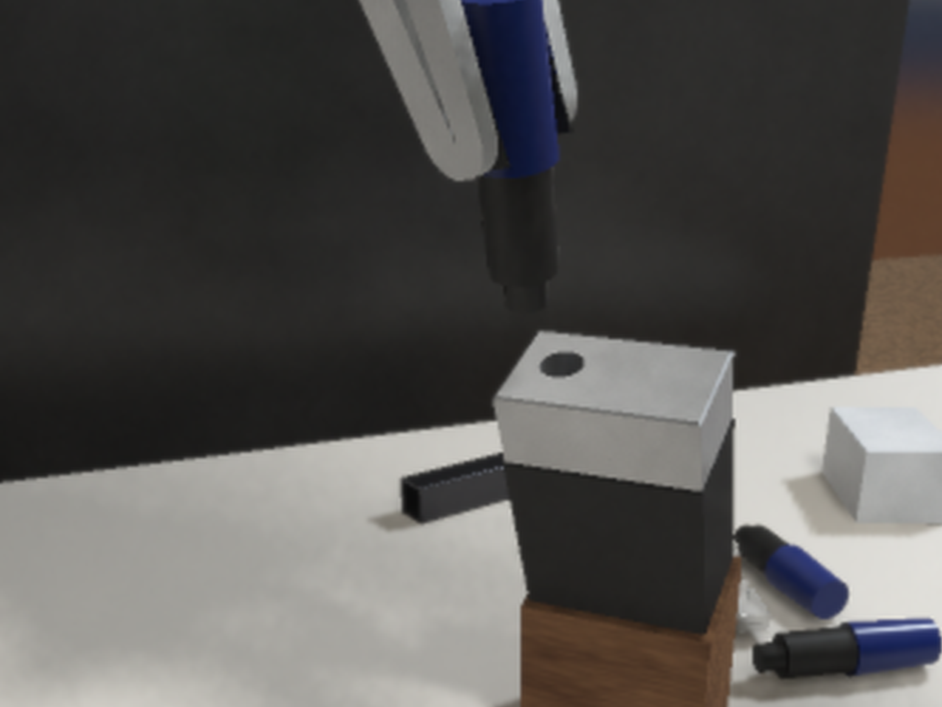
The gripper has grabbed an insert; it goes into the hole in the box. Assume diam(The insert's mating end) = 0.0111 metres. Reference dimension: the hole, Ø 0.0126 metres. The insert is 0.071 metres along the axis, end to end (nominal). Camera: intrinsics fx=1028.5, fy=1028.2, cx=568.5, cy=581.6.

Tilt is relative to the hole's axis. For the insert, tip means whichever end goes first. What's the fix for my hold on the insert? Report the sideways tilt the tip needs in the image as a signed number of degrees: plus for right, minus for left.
3°
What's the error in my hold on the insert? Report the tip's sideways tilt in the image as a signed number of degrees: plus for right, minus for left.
-3°
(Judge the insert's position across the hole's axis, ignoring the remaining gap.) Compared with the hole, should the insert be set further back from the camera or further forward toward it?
Further back
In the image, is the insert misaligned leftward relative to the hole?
Yes
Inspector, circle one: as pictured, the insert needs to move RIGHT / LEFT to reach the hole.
Right
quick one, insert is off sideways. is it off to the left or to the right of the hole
to the left
